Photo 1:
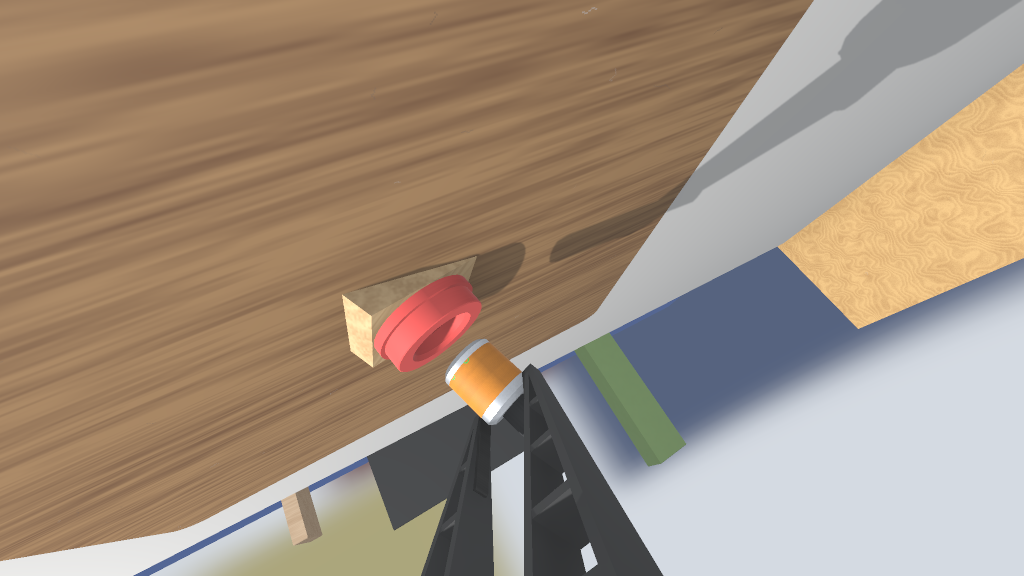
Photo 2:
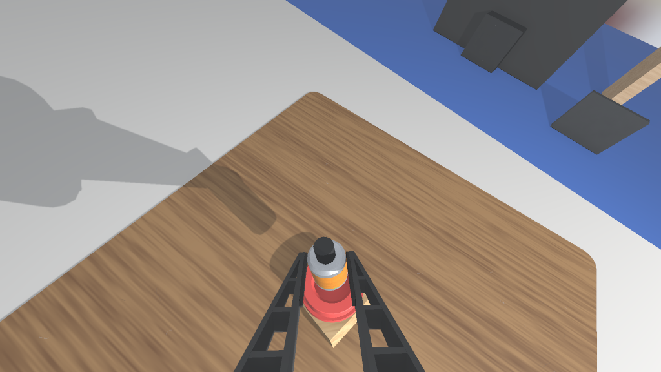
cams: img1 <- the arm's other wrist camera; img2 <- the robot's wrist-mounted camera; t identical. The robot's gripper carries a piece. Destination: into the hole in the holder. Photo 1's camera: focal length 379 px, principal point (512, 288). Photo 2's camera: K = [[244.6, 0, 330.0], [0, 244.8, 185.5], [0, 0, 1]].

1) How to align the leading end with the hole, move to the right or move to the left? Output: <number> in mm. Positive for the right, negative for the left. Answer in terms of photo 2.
1.1
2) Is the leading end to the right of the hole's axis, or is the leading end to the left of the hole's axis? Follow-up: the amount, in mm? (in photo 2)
Left, 1.1 mm
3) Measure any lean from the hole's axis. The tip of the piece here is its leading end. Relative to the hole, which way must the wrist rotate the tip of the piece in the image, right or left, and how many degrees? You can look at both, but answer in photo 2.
Left, 6.3 degrees
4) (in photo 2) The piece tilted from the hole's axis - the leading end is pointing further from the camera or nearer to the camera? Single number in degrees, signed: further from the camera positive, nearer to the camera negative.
0.0
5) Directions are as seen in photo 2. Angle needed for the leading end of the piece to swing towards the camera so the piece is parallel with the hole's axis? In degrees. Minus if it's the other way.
0.0
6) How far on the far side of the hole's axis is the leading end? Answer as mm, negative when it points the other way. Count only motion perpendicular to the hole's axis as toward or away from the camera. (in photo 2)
0.4
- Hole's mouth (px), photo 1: (442, 337)
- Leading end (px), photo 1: (463, 357)
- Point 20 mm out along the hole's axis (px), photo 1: (472, 372)
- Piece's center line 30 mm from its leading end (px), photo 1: (515, 407)
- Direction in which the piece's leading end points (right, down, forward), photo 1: [-0.74, -0.63, 0.26]
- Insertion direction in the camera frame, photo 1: [-0.67, -0.71, 0.24]
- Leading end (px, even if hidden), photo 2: (330, 273)
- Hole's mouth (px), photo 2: (332, 281)
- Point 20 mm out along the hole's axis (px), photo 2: (332, 270)
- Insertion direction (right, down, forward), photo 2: [0.00, 0.67, 0.74]
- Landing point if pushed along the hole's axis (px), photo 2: (330, 280)
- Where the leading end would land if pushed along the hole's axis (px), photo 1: (444, 335)
